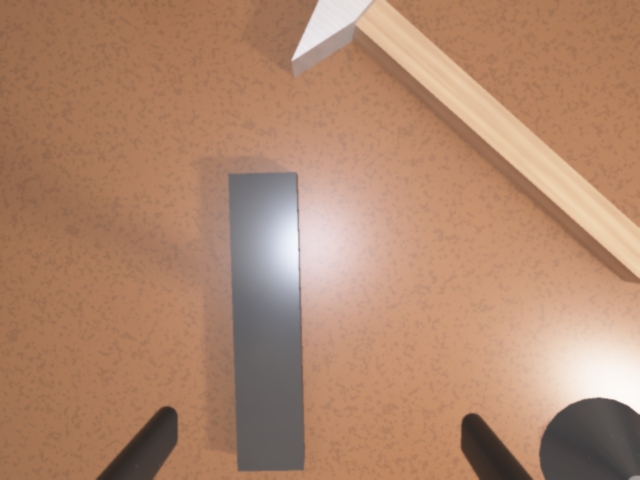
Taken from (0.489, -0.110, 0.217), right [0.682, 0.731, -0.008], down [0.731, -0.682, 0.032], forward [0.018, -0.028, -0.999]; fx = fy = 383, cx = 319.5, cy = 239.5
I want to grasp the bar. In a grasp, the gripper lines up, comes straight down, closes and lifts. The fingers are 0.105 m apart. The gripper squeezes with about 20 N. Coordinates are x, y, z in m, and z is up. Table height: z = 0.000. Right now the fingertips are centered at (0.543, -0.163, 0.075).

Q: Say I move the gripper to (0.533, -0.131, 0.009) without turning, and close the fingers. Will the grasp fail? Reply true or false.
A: true
